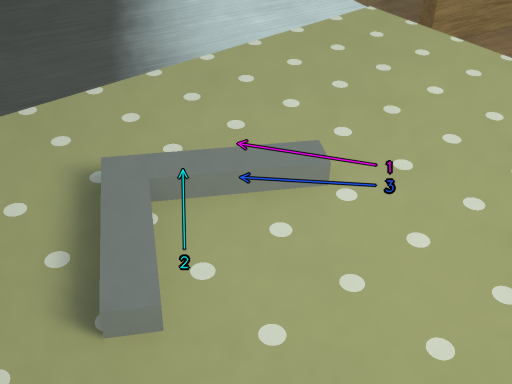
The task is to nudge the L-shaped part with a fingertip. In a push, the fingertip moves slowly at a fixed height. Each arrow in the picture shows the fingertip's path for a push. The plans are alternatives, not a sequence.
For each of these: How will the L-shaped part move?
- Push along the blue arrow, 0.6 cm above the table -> It slides, and turns counterclockwise by about 15° (seen from above).
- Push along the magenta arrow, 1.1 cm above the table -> It slides, and turns counterclockwise by about 20° (seen from above).
